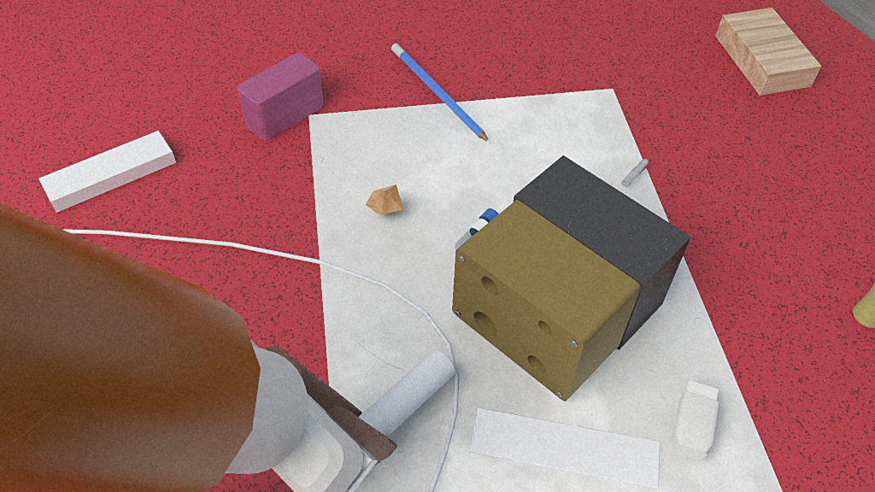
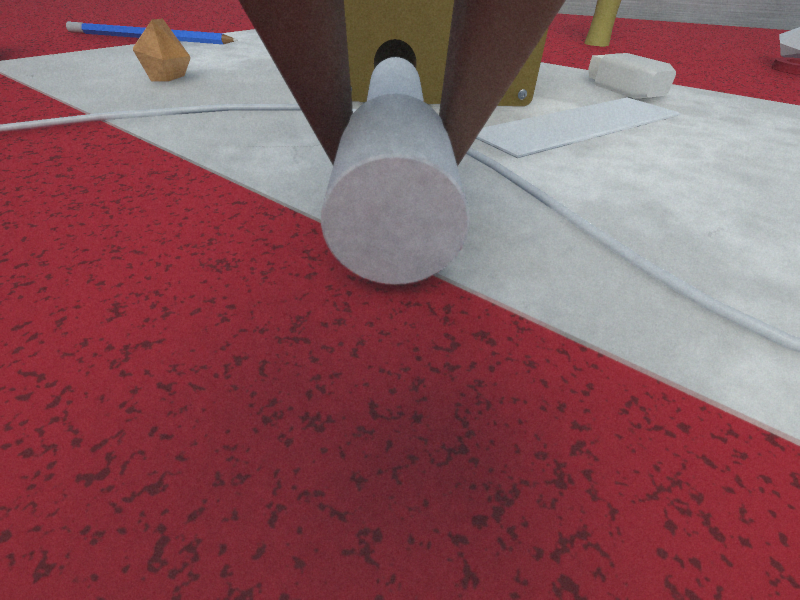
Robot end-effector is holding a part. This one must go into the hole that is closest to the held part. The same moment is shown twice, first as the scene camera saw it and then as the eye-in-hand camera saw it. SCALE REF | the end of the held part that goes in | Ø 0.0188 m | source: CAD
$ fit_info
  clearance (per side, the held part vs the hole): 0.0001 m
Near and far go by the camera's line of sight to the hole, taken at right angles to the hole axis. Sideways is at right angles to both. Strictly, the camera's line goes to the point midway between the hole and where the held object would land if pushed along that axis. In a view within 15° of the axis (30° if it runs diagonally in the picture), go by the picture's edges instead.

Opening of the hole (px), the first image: (485, 324)
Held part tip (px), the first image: (443, 362)
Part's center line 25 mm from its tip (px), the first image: (413, 389)
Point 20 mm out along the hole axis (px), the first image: (463, 344)
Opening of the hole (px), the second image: (395, 64)
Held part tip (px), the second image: (395, 85)
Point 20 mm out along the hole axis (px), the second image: (395, 74)
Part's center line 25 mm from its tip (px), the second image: (395, 105)
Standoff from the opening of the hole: 0.0373 m
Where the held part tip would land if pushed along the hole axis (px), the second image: (395, 63)
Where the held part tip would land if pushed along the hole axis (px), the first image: (485, 323)

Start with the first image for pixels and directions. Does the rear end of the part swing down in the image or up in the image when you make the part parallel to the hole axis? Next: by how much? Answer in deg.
0°
